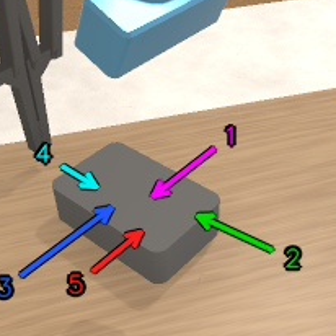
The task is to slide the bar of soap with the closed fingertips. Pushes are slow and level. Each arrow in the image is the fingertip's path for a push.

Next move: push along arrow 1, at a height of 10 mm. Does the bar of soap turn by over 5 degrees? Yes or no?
No
